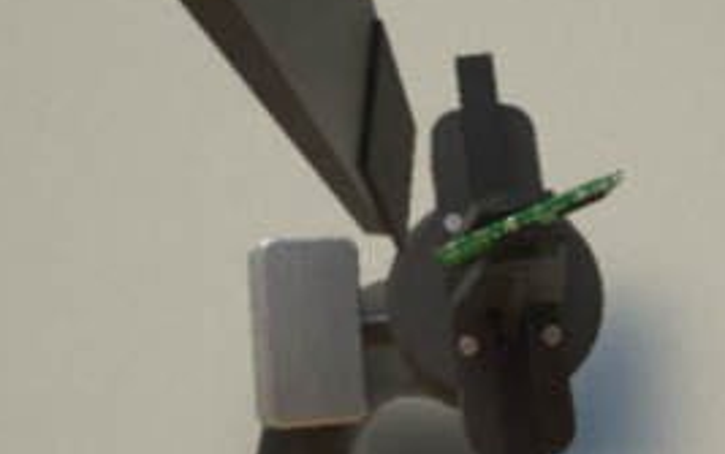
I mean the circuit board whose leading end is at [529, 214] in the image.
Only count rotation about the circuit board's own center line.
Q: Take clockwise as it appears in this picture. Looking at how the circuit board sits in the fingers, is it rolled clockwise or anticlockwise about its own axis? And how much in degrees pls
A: anticlockwise, 16°
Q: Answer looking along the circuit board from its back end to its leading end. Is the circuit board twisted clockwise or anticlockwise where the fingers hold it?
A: clockwise
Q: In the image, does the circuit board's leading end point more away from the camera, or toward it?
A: toward
